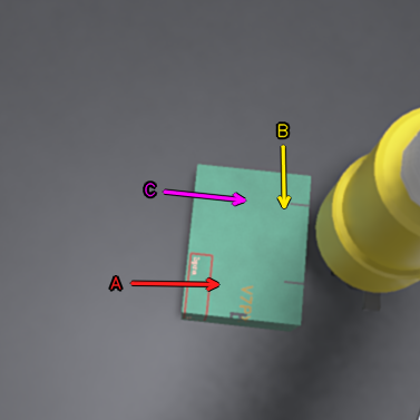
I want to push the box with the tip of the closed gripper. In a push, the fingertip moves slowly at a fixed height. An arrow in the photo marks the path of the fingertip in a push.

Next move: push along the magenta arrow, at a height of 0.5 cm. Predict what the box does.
It slides, and turns clockwise by about 30° (seen from above).
